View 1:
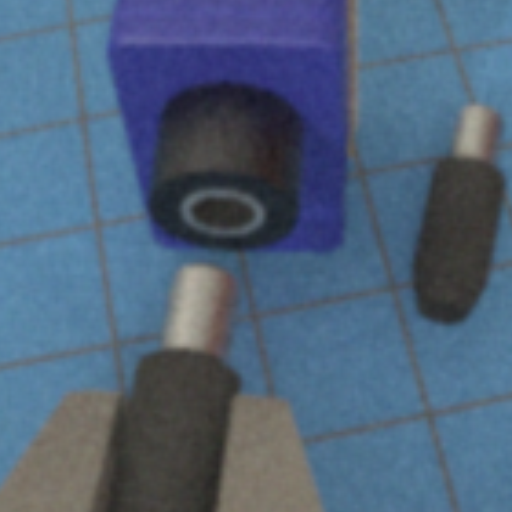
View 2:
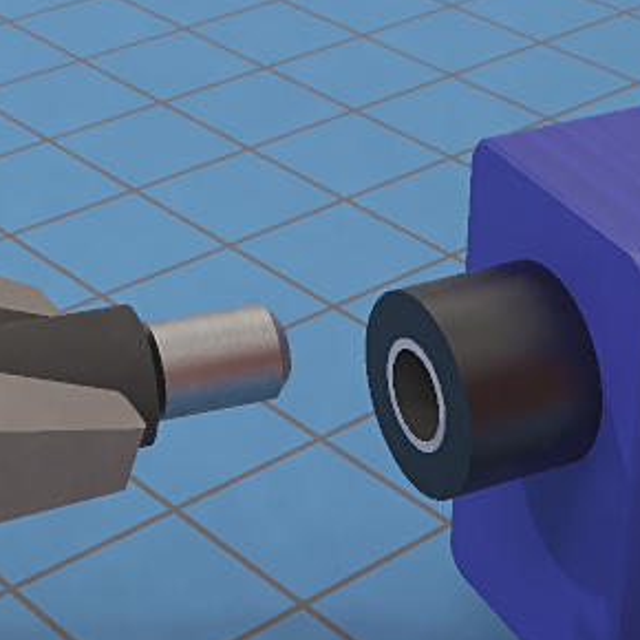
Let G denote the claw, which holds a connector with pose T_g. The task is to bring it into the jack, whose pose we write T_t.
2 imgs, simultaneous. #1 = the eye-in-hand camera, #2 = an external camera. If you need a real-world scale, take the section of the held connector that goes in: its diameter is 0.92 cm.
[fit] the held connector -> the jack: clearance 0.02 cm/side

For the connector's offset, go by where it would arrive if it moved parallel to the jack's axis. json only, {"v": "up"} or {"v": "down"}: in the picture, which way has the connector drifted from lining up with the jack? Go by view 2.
{"v": "up"}
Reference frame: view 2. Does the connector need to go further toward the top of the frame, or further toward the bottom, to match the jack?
Further toward the bottom
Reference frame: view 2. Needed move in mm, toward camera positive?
-6 mm
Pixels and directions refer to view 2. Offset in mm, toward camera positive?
6 mm
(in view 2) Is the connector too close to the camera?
Yes.
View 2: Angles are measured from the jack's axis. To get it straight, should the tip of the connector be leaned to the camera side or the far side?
Lean it 4° to the far side.
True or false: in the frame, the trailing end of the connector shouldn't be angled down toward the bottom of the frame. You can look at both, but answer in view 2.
False
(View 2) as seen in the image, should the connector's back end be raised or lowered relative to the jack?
it should be lowered.
